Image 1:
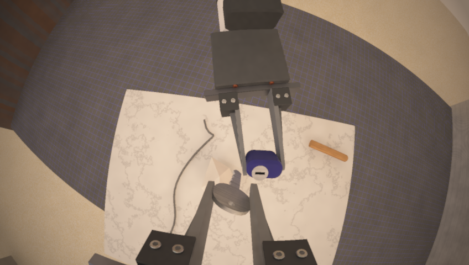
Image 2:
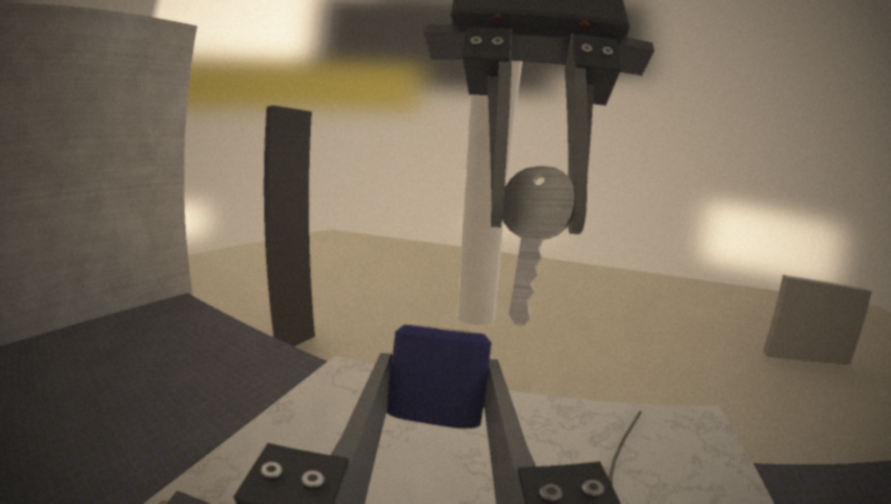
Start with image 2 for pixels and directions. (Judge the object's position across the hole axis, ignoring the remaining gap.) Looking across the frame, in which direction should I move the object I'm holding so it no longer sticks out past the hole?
To the left.
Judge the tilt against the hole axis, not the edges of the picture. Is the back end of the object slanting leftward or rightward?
It slants rightward.
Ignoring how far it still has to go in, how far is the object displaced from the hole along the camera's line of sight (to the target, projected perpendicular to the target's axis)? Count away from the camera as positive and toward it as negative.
-3.2 mm
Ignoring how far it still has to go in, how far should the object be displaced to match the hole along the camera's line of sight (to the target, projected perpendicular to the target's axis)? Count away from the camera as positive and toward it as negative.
+3.2 mm
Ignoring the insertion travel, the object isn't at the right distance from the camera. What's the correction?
Move it farther from the camera.
